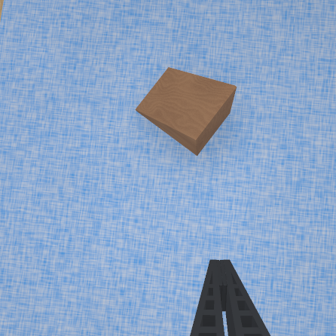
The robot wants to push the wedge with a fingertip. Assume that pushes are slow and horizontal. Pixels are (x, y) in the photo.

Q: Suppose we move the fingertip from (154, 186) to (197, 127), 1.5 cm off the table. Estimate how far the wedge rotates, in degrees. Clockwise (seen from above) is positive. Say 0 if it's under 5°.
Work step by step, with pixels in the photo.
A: In the photo, it goes mostly up.
The center of mass is at (191, 111).
The push's line passes right of the center of mass.
Pushing up, right of the center of mass, turns it counterclockwise.
Answer: -23
